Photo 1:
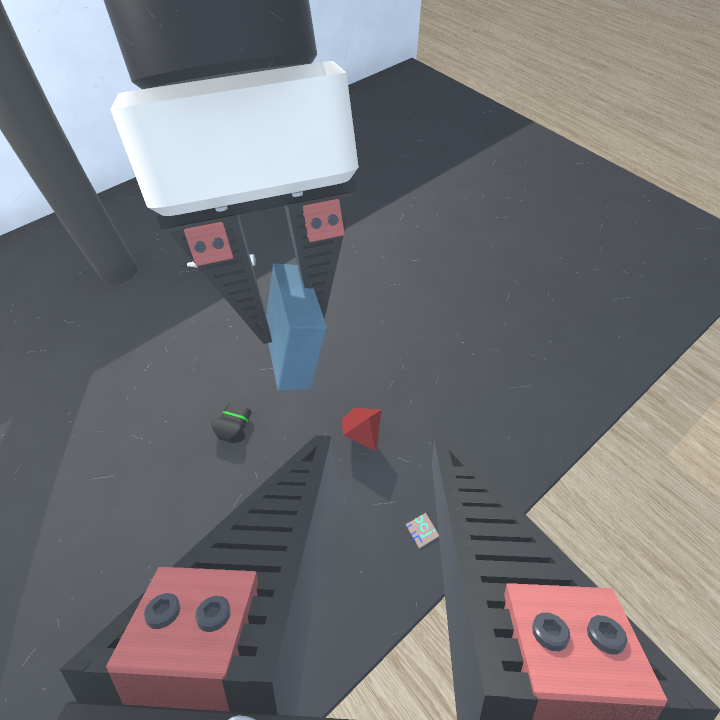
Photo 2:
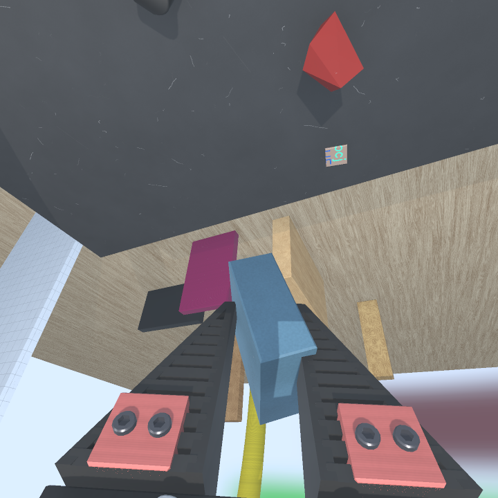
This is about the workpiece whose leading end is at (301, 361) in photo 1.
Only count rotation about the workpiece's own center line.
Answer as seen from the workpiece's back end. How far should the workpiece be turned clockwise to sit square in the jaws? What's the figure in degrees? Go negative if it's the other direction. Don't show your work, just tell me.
+18.4
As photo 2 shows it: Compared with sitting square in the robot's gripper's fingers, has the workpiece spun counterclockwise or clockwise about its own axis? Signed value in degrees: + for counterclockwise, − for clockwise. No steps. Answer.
+18.4
